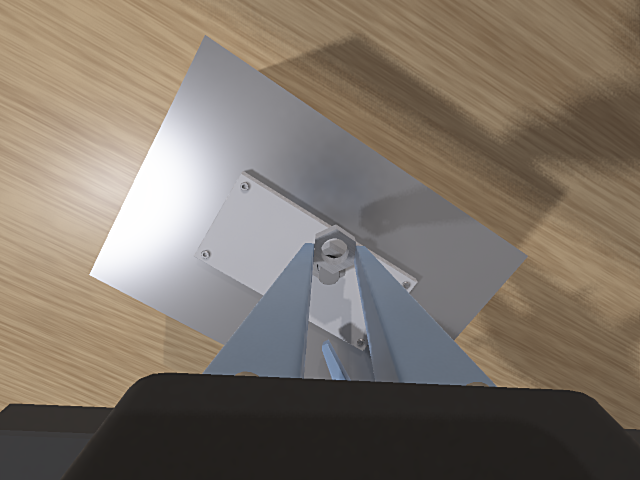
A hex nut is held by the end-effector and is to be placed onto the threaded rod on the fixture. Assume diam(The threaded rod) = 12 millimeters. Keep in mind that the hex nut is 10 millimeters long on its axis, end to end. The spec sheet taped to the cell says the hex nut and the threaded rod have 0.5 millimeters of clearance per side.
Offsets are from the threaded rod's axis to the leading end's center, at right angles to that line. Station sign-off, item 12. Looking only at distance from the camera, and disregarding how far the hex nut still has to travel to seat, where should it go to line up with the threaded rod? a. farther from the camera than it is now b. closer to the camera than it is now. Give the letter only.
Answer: a
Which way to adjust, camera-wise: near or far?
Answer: Far.
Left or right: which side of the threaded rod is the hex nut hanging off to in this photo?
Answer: right
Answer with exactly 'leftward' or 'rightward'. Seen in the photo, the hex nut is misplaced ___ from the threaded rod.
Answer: rightward
